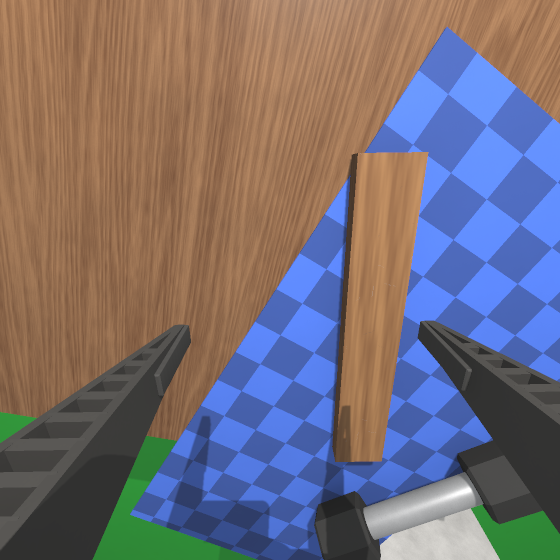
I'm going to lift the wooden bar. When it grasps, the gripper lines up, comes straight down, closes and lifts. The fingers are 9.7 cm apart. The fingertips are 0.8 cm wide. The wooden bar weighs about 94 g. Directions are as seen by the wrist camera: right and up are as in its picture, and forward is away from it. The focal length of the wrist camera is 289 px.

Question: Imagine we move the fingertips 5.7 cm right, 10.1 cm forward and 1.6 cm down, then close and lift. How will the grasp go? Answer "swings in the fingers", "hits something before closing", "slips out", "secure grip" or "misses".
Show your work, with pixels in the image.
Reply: Open fingertips: (304, 329) and (430, 327)
Their height above the table: 0.2 cm
Way in: clear.
The fingers overlap it by 1.3 cm from their tips.
Width at the pads: 4.0 cm
Once gripped, the pads press on it head-on.
Weight: about 94 g
Center of mass: (369, 333), 0.1 cm horizontally from the middle of where it's gripped
The pads can hold that.
Answer: secure grip
